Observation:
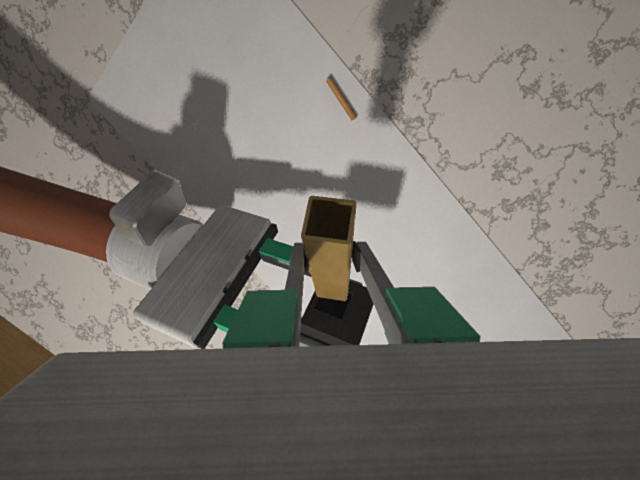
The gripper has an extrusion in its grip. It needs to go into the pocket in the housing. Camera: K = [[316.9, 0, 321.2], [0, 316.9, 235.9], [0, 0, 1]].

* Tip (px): [333, 284]
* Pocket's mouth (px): [333, 300]
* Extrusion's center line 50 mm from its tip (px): [331, 256]
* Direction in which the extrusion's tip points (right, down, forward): [0.05, 0.42, 0.90]
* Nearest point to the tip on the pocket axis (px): [334, 280]
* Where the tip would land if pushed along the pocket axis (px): [332, 303]
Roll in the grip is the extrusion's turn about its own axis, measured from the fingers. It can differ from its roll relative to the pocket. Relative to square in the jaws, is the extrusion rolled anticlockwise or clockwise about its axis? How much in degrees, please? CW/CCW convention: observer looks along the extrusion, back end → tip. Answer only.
Clockwise, 11°
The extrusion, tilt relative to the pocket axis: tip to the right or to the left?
Right
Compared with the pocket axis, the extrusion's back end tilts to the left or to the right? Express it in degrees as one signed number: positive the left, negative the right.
2
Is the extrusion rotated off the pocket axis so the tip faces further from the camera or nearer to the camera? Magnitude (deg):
Further, 11°
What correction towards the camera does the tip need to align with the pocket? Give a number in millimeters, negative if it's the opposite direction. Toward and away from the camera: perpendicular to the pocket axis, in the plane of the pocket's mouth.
-2.5
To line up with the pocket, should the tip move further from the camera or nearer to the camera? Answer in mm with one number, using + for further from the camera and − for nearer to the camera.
2.5
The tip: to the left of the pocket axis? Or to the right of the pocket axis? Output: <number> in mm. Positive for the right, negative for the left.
-0.6
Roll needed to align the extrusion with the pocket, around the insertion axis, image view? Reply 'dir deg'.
cw 13
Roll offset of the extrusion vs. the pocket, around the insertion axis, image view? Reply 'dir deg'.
ccw 13
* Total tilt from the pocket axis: 11°
